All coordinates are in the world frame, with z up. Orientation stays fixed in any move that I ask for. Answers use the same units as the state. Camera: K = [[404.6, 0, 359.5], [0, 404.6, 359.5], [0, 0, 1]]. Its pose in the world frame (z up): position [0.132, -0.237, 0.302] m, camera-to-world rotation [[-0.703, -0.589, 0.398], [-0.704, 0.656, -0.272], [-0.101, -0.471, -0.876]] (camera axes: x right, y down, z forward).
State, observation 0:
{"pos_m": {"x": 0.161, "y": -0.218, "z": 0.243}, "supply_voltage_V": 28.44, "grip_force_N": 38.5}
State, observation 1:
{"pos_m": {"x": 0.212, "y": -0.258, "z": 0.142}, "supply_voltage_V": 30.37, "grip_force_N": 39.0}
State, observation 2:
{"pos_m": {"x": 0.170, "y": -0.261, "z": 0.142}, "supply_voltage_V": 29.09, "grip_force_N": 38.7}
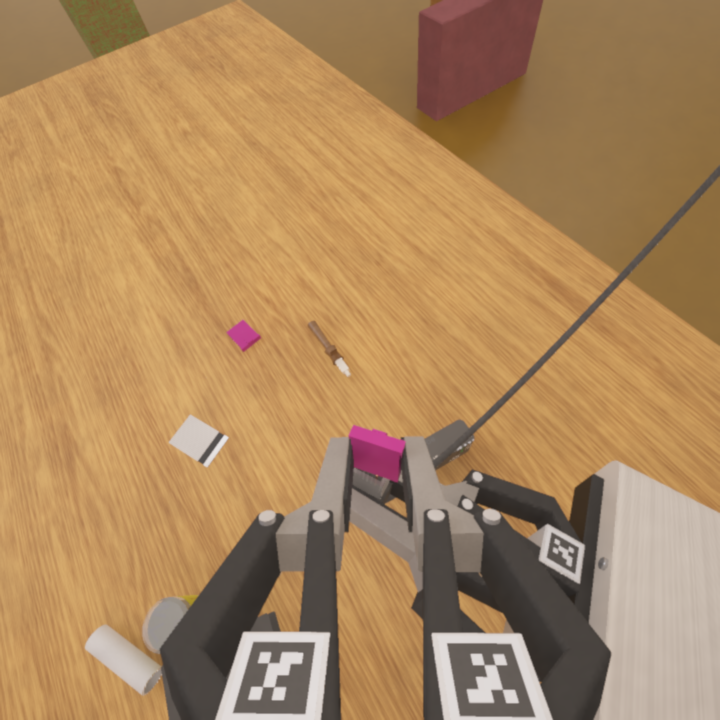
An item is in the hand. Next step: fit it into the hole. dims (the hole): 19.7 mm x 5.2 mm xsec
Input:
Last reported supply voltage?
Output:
29.09 V
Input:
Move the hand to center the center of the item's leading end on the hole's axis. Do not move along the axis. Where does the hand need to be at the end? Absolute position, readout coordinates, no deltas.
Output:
{"x": 0.177, "y": -0.260, "z": 0.142}
